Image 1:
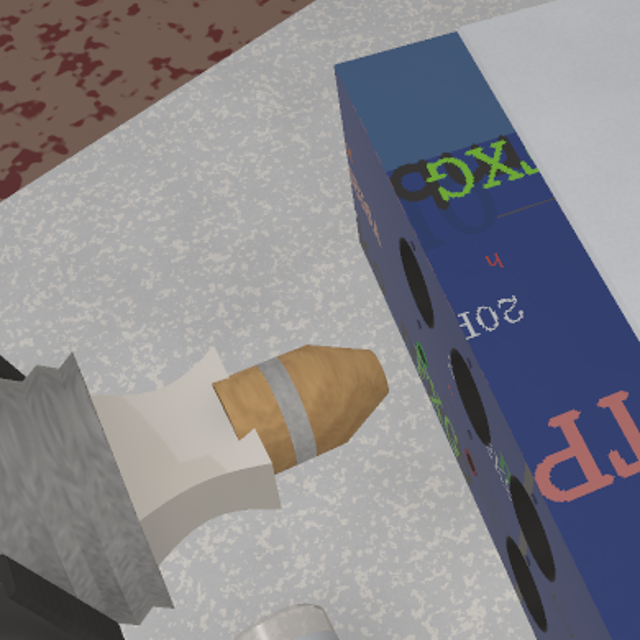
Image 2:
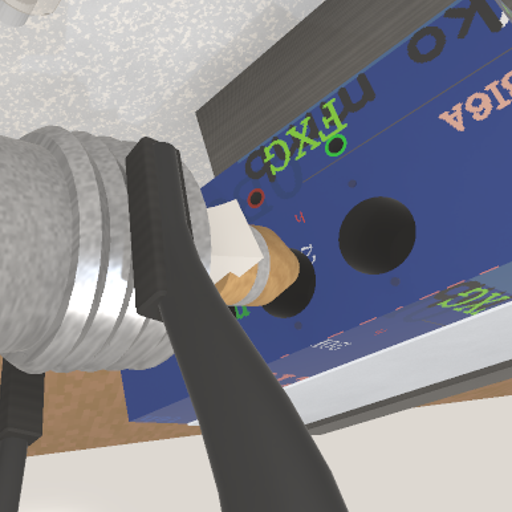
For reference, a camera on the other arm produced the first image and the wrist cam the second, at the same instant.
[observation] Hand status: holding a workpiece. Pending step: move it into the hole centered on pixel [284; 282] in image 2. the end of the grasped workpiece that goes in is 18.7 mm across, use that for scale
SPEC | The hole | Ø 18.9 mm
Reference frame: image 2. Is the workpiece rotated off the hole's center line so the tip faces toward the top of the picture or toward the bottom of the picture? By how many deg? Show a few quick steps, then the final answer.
Tip at (284, 268)
50 mm back along its center line: (114, 254)
If it were straight, that would be at (126, 226)
The difference has a component of 30.1 px toward the bottom of the picture
At about 5.07 px/mm, that's 30.1 / 5.07 = 5.9 mm
Its rear end leans asin(5.9 / 50) = 7° that way, so its tip points toward the top of the picture
So: 7° up

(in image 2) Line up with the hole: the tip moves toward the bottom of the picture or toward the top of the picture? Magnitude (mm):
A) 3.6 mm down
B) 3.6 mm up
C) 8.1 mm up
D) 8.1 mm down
A

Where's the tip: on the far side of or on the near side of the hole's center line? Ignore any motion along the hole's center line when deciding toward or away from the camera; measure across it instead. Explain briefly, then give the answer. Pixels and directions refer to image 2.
Image 2: tip at (284, 268), hole at (284, 282)
Image 1: tip at (378, 372), hole at (469, 397)
Let g be the gap along the axis, d the offset away from image 2's camera, and s the offset downward in image 2
s ≈ -3.6 mm
In image 2 it looks 0.7 mm out along the axis: 0.6 g + 0.8 d + 0.01 s = 0.7
In image 1 it looks 13.9 mm out along the axis: 0.98 g + 0.03 d - 0.17 s = 13.9
Solving: g = 13.8 mm, d = -9.5 mm
So: near side

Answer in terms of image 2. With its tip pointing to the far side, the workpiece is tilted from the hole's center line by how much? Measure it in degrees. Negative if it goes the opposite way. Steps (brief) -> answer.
Tip at (284, 268)
50 mm back along its center line: (114, 254)
If it were straight, that would be at (126, 226)
The difference has a component of 5.5 px to the far side
At about 3.1 px/mm, that's 5.5 / 3.1 = 1.8 mm
Its rear end leans asin(1.8 / 50) = 2° that way, so its tip points to the near side
So: -2
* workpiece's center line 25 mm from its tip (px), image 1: (244, 428)
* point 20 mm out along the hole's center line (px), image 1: (364, 436)
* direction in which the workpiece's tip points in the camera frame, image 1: [0.85, -0.34, 0.40]
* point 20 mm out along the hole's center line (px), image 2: (234, 270)
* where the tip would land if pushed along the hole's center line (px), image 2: (318, 277)
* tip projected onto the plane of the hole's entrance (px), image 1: (449, 346)

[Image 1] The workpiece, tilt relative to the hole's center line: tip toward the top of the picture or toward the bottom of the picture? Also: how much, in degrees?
3° up

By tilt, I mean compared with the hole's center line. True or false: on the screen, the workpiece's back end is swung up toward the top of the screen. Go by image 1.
False

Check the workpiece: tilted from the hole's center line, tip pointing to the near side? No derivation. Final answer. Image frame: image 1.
no

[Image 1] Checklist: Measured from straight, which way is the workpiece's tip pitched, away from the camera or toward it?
The tip is pitched 6° away from the camera.
